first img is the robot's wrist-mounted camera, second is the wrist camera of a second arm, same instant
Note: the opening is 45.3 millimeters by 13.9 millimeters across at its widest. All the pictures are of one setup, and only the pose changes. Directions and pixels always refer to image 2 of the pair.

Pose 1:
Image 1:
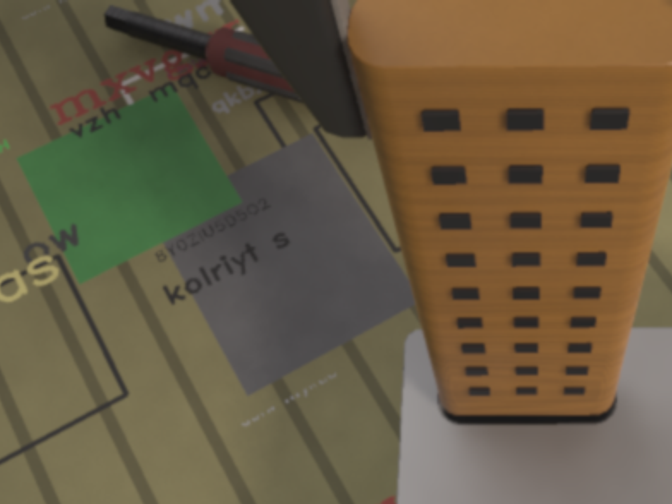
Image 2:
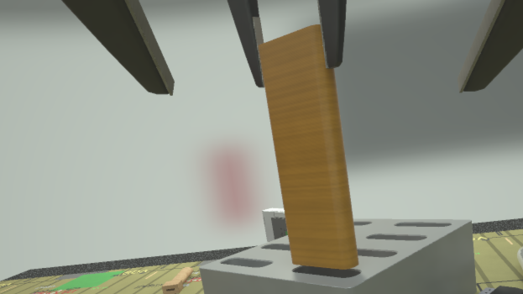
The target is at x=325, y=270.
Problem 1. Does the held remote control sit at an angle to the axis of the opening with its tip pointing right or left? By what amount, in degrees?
0.0 degrees

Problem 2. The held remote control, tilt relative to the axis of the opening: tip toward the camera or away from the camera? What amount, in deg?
0.0 degrees

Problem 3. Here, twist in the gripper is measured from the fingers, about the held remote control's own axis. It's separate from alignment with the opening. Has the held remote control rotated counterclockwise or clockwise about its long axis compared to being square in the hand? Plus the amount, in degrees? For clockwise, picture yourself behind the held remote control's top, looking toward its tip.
0.0 degrees

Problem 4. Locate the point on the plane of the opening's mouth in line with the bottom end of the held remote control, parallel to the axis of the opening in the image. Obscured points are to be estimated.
x=325, y=270

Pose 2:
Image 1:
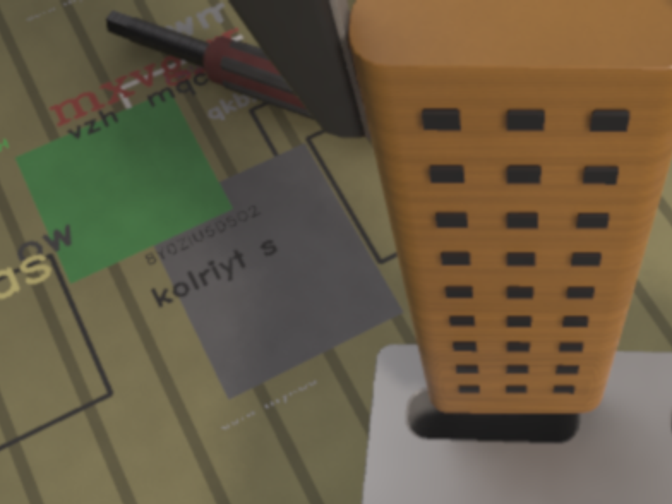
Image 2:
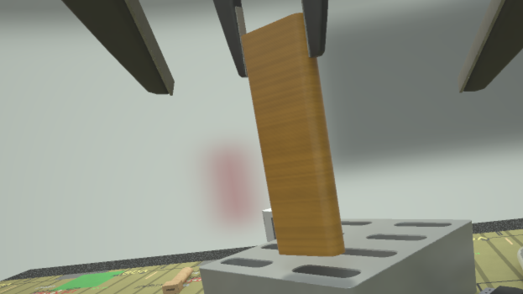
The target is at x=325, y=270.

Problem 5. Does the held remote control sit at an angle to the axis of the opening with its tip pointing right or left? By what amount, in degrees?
Right, 0.7 degrees

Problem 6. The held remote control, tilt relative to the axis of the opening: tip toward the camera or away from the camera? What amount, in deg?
Toward, 1.0 degrees

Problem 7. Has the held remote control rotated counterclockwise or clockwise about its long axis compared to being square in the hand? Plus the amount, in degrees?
0.0 degrees

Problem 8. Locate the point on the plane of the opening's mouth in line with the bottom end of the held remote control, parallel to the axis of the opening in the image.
x=313, y=271

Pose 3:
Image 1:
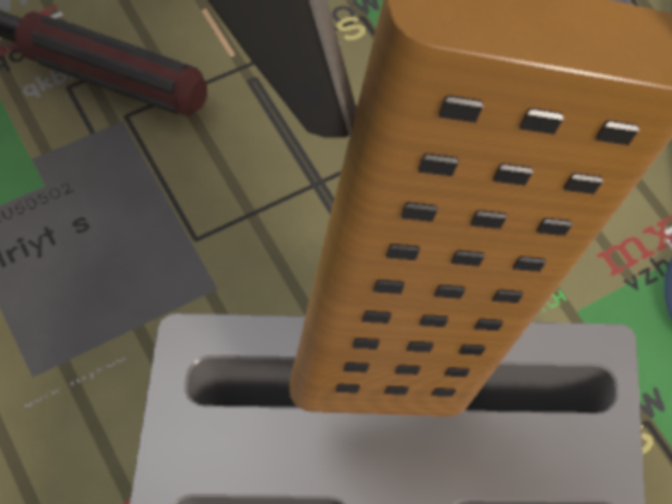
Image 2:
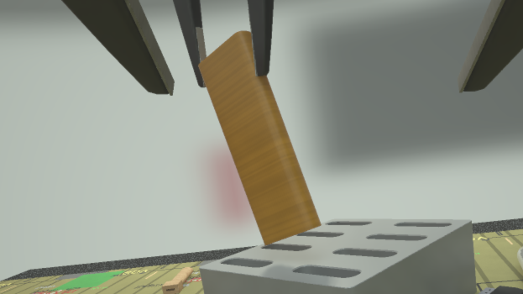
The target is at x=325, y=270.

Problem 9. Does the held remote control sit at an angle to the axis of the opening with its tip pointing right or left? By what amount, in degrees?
Right, 11.7 degrees

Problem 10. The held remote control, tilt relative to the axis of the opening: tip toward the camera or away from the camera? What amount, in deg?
Toward, 10.3 degrees

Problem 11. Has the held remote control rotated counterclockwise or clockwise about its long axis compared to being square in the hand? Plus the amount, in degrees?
Counterclockwise, 5.3 degrees

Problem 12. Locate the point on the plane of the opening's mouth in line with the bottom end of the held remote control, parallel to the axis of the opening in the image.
x=296, y=262

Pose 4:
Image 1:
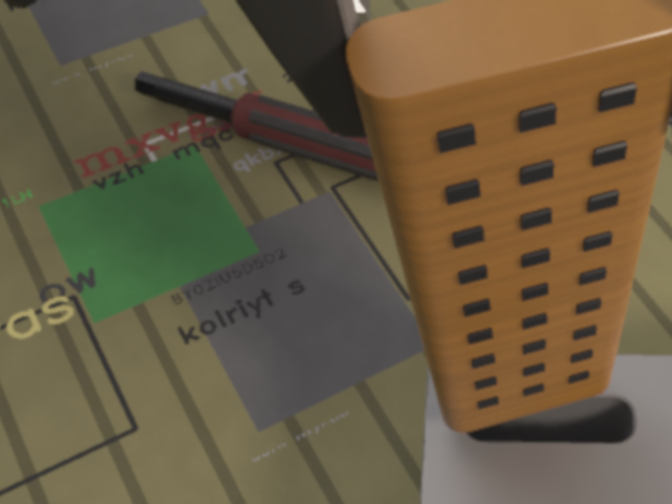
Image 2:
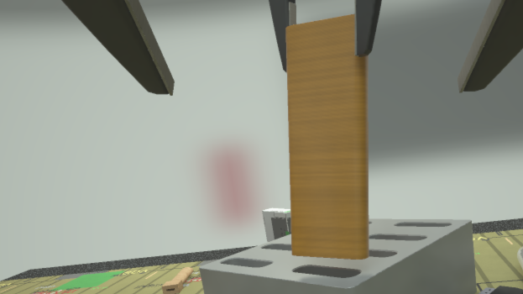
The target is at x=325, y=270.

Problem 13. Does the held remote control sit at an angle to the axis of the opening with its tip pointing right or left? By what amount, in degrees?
Left, 7.0 degrees

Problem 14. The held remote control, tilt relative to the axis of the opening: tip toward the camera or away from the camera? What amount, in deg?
Toward, 4.4 degrees

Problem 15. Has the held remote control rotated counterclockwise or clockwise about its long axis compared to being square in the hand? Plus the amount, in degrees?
Counterclockwise, 16.6 degrees

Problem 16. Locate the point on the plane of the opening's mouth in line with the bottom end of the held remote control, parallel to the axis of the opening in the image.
x=331, y=273

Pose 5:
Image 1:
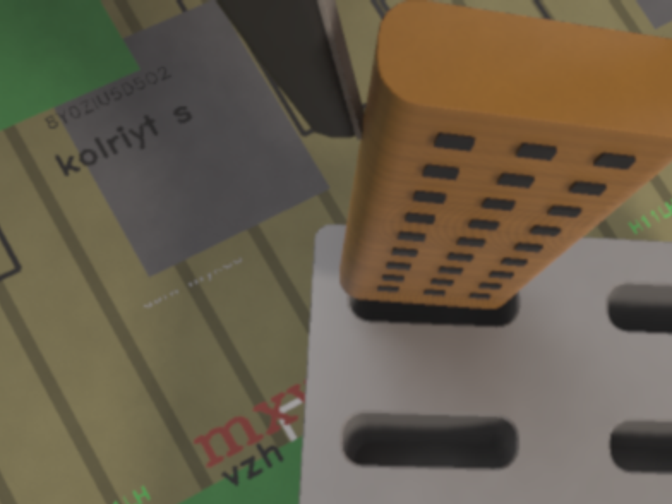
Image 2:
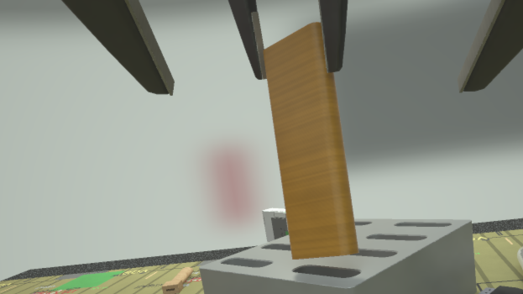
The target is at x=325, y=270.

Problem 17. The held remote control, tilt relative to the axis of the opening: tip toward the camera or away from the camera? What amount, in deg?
Toward, 11.0 degrees

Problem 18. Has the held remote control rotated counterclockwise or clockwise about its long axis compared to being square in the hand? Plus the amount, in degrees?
Clockwise, 2.1 degrees

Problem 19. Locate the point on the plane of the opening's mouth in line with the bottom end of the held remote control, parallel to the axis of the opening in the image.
x=326, y=272

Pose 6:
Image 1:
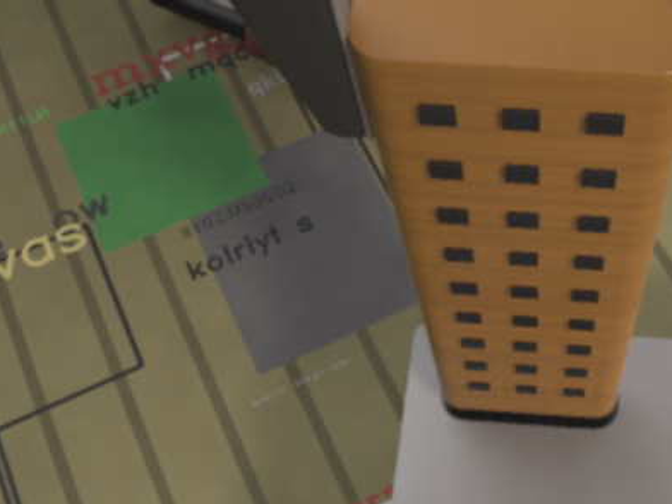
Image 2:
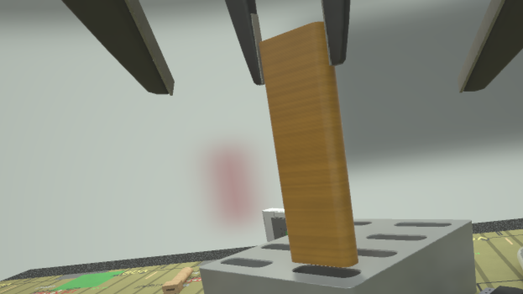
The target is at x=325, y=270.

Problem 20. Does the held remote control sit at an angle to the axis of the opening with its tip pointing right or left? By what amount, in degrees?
Left, 0.3 degrees

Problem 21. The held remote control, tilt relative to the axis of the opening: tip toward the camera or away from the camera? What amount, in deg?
Away, 0.1 degrees

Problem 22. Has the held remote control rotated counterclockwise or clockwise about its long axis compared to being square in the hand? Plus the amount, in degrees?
Clockwise, 4.6 degrees

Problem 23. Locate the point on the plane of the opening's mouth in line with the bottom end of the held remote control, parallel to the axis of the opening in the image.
x=325, y=270
